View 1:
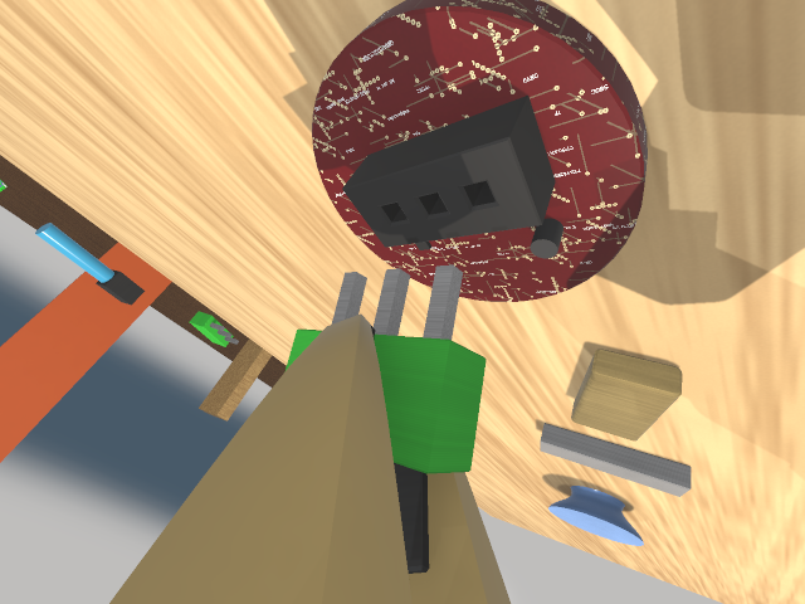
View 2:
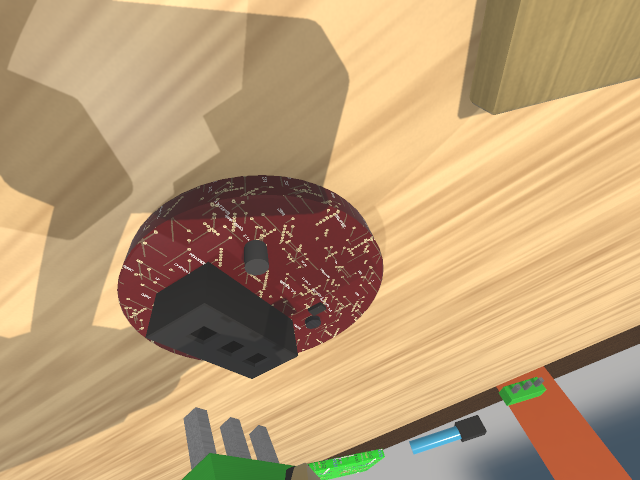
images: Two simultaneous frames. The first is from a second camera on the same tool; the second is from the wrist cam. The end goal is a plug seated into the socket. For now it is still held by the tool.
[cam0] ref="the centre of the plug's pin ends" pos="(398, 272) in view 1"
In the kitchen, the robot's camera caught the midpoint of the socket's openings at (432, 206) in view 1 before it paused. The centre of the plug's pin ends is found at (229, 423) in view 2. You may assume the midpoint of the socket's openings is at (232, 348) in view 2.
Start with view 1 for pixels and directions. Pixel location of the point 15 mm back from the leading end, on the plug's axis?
(382, 345)
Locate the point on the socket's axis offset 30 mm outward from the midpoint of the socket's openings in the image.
(376, 307)
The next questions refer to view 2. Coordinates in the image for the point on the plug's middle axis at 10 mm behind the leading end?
(240, 462)
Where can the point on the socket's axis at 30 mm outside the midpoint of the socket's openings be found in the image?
(231, 465)
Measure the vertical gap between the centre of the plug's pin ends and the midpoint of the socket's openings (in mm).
21 mm
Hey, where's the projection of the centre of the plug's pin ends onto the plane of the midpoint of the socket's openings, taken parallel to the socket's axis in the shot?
(230, 348)
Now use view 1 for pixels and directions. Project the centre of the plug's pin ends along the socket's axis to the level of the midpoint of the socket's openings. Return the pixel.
(434, 205)
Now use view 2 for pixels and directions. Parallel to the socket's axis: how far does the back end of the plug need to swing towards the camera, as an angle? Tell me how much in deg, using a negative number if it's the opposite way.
-14
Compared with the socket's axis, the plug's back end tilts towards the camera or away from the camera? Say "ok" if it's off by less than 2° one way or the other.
Towards
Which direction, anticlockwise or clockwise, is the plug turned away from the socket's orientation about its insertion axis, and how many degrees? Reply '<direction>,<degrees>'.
clockwise,2
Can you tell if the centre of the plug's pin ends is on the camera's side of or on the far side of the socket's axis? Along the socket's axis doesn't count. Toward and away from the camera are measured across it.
Camera's side
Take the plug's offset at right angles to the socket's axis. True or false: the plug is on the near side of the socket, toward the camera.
True
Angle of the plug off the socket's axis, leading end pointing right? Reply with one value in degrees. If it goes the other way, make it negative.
-15
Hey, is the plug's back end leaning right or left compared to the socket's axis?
Right
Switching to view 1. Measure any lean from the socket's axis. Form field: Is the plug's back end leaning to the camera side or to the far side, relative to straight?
The back end leans 13° to the far side.
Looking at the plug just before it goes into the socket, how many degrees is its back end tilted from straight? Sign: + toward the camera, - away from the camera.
-13°
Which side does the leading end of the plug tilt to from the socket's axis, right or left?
Left
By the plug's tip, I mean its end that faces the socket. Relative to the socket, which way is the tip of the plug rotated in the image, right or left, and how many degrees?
Left, 16 degrees
